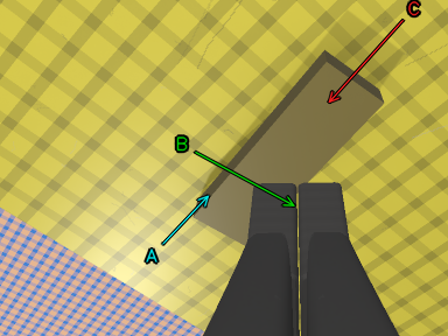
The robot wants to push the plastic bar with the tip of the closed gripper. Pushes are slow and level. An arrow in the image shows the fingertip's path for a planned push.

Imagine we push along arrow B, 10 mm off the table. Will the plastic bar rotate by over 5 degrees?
Yes.
